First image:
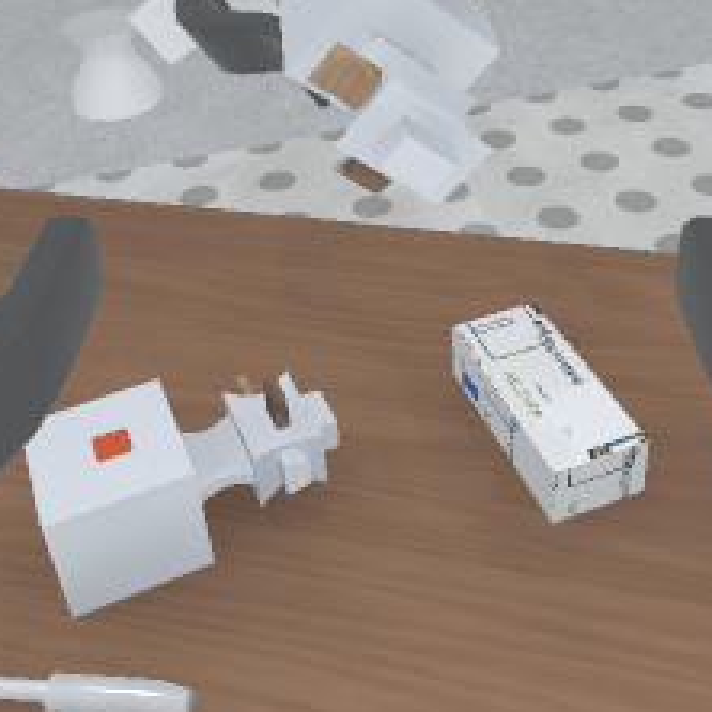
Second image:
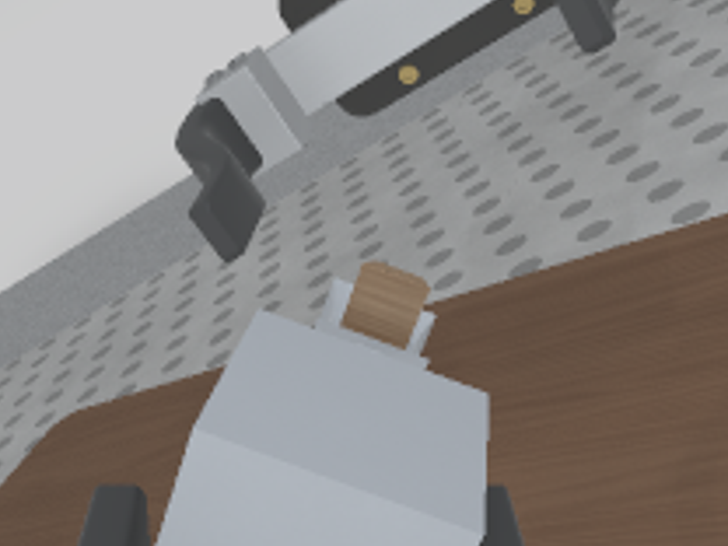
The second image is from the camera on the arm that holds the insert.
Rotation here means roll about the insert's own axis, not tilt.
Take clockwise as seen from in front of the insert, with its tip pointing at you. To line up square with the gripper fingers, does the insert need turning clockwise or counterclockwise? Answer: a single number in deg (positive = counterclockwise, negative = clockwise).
-18

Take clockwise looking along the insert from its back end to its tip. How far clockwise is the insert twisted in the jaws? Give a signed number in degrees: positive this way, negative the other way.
18
